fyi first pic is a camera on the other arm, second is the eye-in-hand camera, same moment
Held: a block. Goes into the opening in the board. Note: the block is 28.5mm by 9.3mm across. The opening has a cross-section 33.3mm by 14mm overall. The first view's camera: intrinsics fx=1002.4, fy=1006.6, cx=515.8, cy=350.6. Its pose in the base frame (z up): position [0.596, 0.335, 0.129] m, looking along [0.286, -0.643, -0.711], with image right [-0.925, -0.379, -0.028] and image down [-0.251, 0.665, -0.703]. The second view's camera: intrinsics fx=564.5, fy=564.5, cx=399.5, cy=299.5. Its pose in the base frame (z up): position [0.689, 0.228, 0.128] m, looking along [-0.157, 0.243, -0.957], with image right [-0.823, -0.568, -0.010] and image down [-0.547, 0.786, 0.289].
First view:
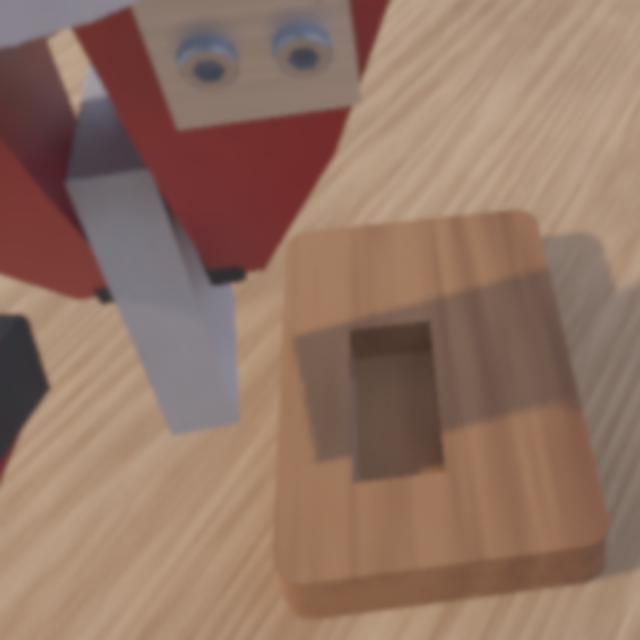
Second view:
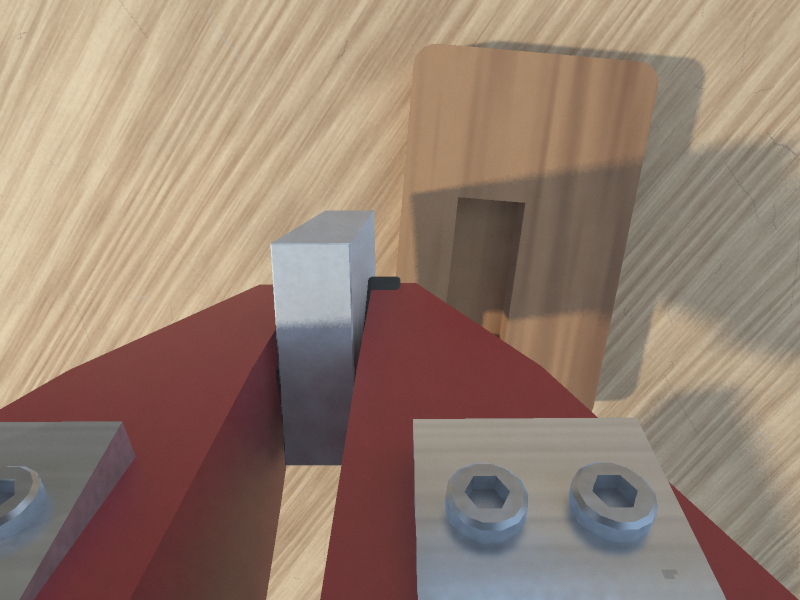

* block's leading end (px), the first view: (205, 362)
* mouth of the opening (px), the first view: (394, 395)
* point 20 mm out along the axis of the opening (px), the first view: (378, 304)
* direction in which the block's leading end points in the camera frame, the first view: [0.05, 0.73, 0.68]
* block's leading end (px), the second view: (351, 284)
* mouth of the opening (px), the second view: (481, 277)
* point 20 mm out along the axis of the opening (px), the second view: (496, 305)
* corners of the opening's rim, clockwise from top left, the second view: (458, 197), (525, 202), (503, 352), (441, 347)
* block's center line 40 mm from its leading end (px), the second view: (318, 355)
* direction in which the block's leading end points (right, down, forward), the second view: [0.02, -0.25, 0.97]
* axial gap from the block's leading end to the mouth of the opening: 12.6 mm
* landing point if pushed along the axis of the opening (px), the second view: (357, 269)
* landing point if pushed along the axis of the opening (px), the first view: (225, 417)
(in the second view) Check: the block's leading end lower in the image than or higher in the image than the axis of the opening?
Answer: higher
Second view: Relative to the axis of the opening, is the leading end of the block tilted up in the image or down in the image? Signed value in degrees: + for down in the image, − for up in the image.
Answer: 2.6
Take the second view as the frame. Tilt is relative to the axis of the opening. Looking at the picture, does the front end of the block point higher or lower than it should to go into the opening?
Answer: lower
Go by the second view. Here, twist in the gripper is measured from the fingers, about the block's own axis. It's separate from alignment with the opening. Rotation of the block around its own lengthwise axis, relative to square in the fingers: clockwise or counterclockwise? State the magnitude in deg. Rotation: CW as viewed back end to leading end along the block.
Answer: 0.0°
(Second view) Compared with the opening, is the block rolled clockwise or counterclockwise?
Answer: counterclockwise
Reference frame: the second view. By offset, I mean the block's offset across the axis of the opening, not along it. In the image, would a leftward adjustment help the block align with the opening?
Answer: No
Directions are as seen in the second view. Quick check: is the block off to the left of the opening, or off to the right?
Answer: It's off to the left.
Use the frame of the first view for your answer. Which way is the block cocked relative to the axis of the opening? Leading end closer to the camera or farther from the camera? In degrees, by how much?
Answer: closer, 2.6°
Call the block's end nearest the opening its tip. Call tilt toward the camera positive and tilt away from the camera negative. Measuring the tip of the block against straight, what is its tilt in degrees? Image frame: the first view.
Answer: +2.6°
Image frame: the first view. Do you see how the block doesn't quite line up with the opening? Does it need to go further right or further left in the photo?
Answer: It needs to go further right.
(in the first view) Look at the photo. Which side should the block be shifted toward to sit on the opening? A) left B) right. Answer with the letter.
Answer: B
